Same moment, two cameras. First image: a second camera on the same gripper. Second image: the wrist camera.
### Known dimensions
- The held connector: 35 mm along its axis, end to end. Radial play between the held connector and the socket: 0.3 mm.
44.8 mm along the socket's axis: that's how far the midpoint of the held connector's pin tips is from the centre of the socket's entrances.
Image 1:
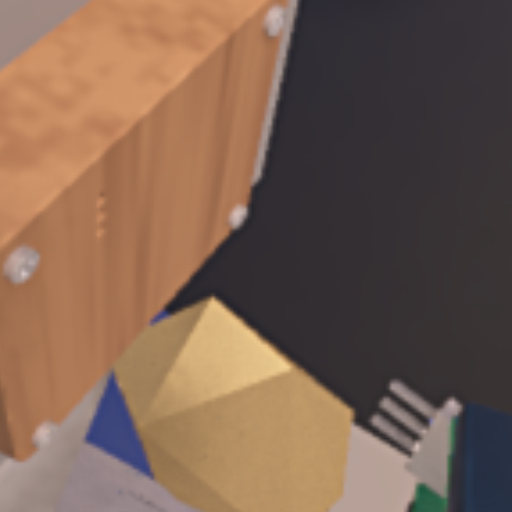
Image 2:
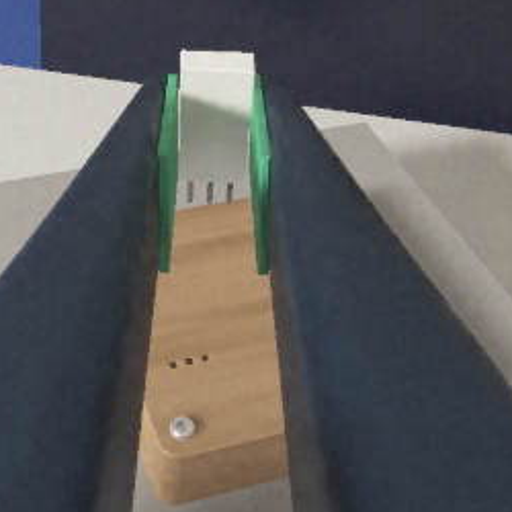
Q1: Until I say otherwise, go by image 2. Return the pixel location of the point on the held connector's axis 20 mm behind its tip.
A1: x=214, y=124
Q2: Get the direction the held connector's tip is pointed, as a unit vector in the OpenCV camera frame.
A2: [0.01, 0.72, 0.69]
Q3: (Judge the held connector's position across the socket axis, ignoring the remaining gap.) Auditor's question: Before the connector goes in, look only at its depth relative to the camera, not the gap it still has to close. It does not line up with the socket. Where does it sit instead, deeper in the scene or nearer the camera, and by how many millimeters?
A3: Nearer the camera, 2.0 mm
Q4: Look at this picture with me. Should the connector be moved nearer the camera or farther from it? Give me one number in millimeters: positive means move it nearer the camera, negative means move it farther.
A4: -2.0 mm
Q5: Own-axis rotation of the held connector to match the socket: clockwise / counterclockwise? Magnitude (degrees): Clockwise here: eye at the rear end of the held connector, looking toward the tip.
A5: 21 deg counterclockwise
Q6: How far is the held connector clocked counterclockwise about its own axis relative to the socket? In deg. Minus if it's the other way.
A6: -21
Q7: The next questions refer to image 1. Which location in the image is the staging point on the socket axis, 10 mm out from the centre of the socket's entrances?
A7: x=168, y=255
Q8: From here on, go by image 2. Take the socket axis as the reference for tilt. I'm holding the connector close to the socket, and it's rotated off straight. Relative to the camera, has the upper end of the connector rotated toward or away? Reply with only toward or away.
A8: toward
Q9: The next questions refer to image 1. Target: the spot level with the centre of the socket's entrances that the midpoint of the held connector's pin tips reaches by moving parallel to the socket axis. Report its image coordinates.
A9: x=90, y=225
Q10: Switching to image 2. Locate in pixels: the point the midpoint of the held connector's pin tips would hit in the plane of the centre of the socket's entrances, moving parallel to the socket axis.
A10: x=193, y=368
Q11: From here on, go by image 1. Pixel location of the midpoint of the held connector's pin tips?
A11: x=383, y=401
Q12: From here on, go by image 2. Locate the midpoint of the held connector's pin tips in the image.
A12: x=209, y=201
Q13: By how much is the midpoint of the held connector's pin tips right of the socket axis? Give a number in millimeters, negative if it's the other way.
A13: 0.9
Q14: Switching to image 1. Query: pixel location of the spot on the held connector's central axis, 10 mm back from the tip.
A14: x=440, y=443
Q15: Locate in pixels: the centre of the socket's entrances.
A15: x=101, y=214
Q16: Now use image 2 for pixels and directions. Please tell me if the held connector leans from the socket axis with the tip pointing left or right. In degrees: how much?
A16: 1 deg right
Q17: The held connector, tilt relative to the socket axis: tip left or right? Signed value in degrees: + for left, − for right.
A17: -1
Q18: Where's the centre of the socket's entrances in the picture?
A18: x=190, y=360
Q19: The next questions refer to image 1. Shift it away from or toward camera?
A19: Away
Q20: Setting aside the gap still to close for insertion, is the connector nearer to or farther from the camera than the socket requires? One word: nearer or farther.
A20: nearer
